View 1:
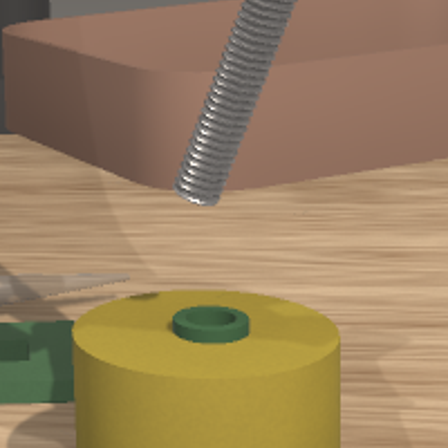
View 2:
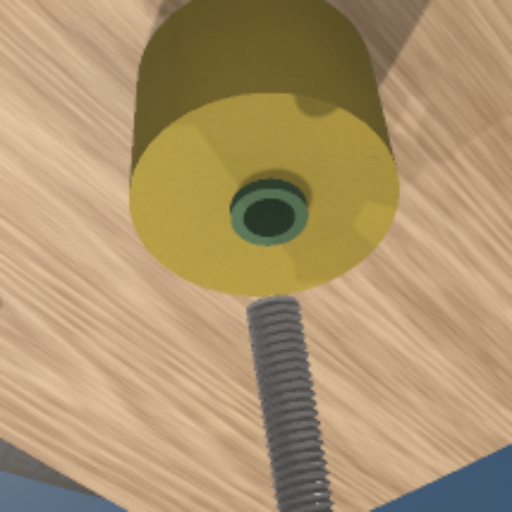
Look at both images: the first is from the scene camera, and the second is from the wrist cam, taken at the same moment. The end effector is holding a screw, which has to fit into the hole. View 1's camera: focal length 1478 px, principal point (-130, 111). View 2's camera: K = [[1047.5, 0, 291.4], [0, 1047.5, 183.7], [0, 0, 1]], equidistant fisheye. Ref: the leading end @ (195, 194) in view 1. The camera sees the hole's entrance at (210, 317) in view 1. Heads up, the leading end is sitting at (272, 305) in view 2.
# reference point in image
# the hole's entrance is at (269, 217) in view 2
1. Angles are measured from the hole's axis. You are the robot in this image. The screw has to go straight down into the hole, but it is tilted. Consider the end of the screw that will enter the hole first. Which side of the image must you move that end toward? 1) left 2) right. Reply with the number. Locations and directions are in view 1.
2
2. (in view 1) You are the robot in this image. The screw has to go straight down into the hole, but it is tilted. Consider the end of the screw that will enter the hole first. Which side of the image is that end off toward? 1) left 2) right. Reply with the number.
1
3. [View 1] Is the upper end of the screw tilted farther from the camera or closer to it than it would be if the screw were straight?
closer
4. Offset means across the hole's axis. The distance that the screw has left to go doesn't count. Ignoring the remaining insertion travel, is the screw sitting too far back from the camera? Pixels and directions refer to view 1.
Yes.
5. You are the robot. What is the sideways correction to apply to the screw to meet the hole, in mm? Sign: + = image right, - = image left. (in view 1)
+2.2 mm
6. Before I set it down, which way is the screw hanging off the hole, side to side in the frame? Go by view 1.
Left
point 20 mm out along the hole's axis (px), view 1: (208, 199)
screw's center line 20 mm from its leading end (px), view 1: (237, 84)
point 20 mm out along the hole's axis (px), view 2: (277, 312)
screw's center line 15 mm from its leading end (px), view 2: (288, 406)
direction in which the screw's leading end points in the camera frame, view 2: [-0.15, -0.87, 0.46]
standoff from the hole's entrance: 20.7 mm
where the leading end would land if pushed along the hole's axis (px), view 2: (264, 208)
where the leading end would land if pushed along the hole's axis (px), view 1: (197, 316)
